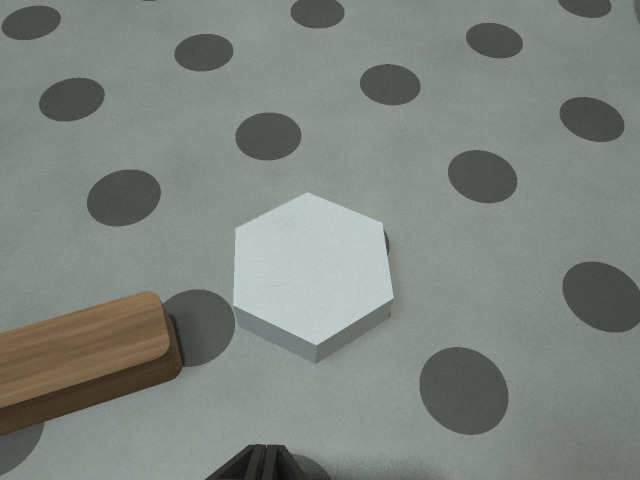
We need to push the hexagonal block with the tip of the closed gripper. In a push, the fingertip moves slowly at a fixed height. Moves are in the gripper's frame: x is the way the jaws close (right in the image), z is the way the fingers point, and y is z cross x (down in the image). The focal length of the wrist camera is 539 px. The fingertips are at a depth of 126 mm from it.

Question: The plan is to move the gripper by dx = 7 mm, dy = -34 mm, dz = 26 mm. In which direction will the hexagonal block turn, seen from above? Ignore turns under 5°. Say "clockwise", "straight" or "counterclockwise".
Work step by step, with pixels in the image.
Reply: The push goes from (266, 468) to (300, 304).
In the image, it goes mostly up.
The center of mass is at (311, 273).
The push's line passes through the center of mass.
Pushing up, through the center of mass, slides it with almost no turn.
Answer: straight
